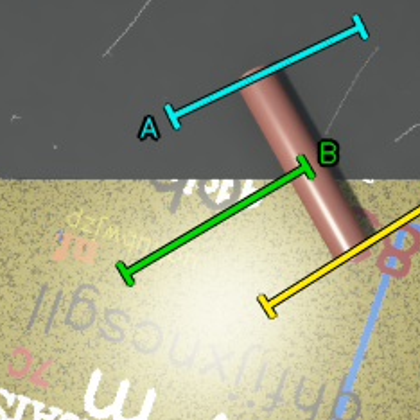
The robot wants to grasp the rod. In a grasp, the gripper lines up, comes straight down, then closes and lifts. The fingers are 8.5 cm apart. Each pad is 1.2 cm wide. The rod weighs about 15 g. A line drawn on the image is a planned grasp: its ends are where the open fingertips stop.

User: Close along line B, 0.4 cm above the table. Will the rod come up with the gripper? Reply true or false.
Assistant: false
